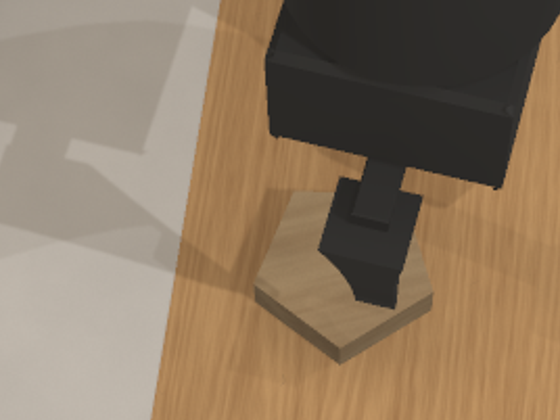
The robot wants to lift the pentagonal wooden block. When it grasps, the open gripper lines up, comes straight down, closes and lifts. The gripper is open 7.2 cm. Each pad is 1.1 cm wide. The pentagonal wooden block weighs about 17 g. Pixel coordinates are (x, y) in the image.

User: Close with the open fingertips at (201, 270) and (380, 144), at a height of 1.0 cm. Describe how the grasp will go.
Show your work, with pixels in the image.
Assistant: Way in: clear.
The fingers overlap it by 0.4 cm from their tips.
They only catch its edge, so the first finger pushes it aside.
Answer: A finger catches its edge, and pushes it aside.
